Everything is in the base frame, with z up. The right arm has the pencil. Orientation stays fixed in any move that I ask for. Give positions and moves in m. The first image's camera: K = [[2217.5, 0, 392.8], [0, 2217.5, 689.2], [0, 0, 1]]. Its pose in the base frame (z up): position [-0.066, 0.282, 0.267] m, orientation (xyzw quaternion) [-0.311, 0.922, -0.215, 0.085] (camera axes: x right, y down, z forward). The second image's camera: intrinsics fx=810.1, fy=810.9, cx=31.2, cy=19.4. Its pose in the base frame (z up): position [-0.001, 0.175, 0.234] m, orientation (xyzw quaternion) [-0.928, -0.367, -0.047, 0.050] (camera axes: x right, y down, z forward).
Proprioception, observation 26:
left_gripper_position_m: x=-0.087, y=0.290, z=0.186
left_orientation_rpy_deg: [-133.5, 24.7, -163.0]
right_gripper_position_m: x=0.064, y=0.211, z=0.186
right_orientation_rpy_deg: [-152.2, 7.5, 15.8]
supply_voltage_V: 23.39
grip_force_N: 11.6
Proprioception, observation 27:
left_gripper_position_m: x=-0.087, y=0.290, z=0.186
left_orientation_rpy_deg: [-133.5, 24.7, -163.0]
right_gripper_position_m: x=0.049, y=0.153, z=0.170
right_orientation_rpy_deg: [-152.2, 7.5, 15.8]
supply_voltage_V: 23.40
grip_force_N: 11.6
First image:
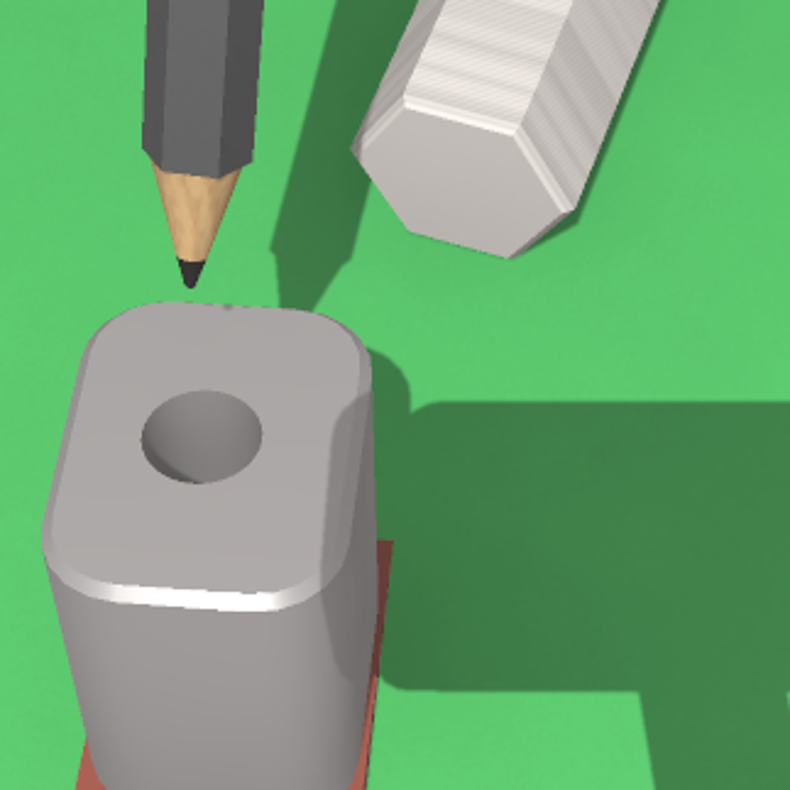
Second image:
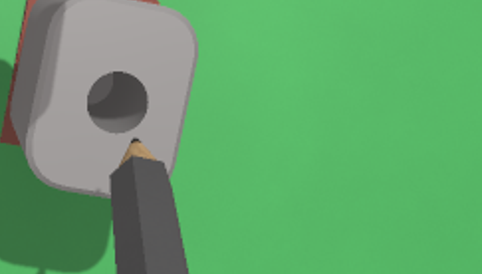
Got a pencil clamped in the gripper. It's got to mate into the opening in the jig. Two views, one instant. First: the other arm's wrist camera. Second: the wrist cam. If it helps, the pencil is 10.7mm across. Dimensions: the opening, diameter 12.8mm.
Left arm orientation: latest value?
[-133.5, 24.7, -163.0]
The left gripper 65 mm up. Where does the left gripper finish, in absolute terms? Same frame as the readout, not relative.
x=-0.087, y=0.290, z=0.251
